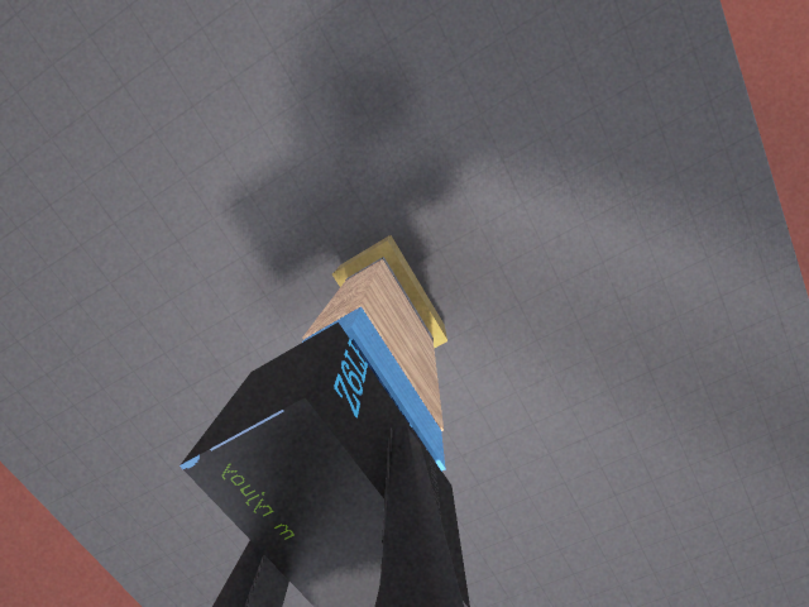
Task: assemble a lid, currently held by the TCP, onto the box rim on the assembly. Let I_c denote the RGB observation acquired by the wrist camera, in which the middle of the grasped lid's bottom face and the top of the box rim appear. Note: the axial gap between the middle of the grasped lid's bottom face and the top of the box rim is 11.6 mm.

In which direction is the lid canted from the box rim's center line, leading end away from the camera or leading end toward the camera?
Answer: toward
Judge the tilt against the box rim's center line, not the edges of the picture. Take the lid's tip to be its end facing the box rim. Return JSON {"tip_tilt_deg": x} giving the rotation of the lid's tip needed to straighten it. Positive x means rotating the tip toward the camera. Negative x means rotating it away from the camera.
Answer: {"tip_tilt_deg": -2}
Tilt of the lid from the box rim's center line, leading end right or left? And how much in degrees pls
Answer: left, 2°
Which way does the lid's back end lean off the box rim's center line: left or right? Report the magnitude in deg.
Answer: right, 2°
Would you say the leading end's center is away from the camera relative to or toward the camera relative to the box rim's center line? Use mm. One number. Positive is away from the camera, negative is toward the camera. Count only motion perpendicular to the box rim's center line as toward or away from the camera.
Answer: -3.1
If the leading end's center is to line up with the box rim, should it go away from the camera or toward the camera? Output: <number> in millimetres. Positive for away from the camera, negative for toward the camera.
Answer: +3.1
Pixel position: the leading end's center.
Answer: (357, 431)
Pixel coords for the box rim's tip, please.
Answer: (368, 418)
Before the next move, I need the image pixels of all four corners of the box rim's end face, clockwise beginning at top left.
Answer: (285, 364), (351, 327), (445, 469), (383, 498)
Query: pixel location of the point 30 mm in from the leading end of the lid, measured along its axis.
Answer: (340, 522)
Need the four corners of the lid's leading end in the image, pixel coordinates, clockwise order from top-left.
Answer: (251, 371), (338, 321), (451, 484), (372, 521)
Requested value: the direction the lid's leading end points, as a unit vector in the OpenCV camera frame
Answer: [0.00, -0.32, 0.95]
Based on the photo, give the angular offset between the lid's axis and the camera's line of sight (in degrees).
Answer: 37°
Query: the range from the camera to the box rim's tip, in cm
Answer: 12.7 cm
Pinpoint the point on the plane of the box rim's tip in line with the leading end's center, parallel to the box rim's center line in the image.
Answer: (362, 408)
